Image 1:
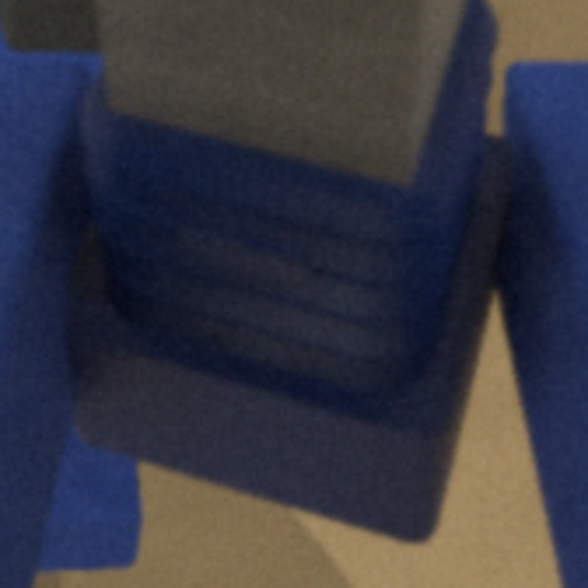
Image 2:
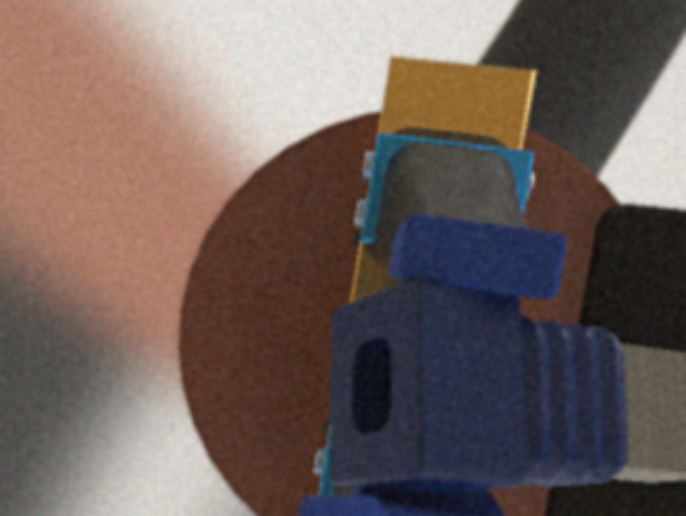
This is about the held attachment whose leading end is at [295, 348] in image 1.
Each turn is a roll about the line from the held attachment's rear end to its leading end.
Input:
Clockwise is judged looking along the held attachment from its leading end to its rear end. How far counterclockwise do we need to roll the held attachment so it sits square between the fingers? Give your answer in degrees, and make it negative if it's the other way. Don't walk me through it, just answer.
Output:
-17
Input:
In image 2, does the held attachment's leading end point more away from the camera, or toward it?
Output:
toward
